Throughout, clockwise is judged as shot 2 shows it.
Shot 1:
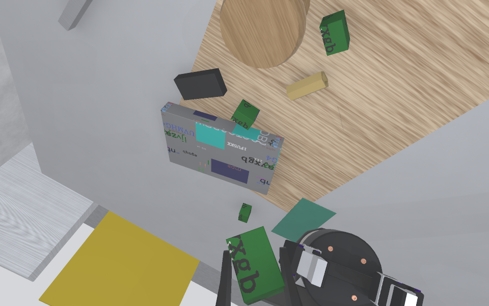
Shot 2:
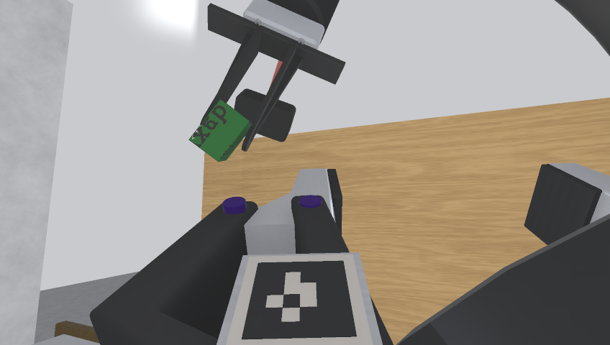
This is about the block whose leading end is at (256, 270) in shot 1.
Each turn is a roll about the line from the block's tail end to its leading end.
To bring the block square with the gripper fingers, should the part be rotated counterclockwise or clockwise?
Counterclockwise
